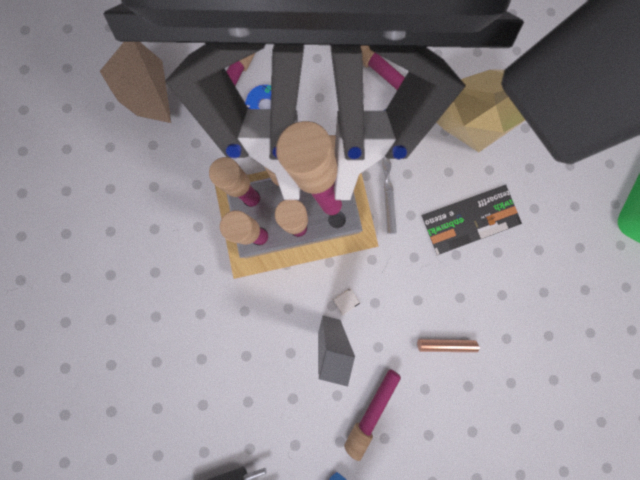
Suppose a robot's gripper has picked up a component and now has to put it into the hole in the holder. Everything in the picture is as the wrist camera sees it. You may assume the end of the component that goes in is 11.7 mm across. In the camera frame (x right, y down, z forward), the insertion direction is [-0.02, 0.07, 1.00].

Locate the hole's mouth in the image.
(337, 219)
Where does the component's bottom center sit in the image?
(331, 205)
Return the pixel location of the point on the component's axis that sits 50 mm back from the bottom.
(316, 174)
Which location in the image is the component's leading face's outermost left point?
(324, 205)
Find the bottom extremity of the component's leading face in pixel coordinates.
(331, 213)
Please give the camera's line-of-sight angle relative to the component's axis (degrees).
14.9°
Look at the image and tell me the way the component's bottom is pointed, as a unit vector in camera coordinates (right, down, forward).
[0.15, 0.09, 0.98]
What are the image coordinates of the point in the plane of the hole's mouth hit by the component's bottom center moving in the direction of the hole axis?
(328, 218)
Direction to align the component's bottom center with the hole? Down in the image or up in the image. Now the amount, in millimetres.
Down, 0.9 mm
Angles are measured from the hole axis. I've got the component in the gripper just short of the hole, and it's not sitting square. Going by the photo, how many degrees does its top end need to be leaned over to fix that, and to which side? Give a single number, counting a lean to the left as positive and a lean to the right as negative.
-9.8°
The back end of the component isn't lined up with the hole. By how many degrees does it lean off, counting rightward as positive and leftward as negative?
-9.8°
